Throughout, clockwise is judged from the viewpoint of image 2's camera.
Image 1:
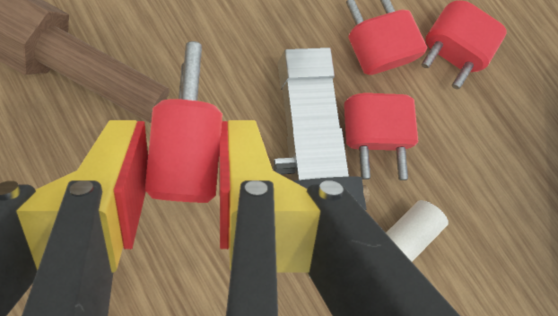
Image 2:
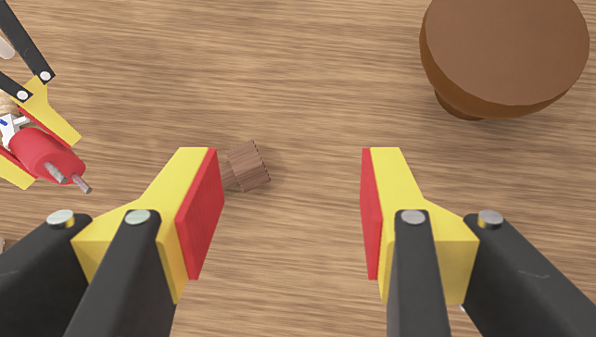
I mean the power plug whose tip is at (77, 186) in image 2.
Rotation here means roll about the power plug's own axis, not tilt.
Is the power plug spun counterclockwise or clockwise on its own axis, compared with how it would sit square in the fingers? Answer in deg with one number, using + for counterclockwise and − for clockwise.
+8

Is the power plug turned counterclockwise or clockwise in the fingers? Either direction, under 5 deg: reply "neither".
counterclockwise
